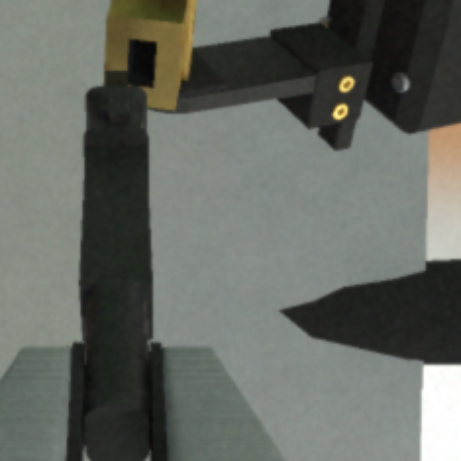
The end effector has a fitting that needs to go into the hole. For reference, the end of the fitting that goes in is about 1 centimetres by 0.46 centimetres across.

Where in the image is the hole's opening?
(141, 63)

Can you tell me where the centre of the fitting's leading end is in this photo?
(116, 89)

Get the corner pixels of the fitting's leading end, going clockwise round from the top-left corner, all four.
(105, 70), (127, 70), (127, 108), (107, 108)

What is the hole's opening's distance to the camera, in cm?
18.7 cm

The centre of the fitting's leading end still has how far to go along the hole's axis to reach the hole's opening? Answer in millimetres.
7.1 mm

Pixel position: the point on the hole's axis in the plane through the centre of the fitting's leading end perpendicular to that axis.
(136, 81)

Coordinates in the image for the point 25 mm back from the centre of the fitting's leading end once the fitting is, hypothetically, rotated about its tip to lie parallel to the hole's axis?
(94, 162)

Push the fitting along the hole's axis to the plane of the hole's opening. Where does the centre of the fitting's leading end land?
(122, 72)

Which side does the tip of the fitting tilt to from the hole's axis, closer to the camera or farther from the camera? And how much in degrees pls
1° closer

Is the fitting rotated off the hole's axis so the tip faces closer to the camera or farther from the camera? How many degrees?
1° closer

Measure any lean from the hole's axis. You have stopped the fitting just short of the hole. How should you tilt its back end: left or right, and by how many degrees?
Left, 10°

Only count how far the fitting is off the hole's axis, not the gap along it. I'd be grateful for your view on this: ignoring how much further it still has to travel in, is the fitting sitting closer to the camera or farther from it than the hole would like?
farther

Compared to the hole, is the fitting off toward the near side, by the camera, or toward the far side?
Toward the far side, 3.4 mm.

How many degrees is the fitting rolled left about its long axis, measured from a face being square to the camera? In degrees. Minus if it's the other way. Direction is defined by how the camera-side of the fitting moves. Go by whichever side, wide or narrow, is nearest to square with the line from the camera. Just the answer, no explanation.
+1

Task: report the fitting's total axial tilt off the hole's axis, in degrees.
10

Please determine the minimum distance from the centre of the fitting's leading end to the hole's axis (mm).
4.8
